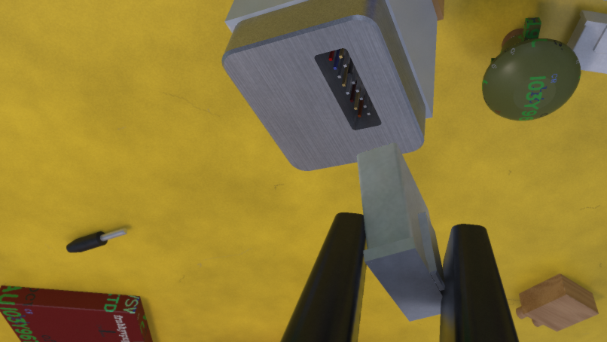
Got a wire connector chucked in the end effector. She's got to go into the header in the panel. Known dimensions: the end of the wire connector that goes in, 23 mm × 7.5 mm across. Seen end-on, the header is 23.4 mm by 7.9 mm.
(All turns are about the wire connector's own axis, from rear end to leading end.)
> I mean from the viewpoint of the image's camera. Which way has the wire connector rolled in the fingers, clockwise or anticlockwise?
anticlockwise

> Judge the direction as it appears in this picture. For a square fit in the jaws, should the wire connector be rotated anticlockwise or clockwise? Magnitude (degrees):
21 degrees clockwise
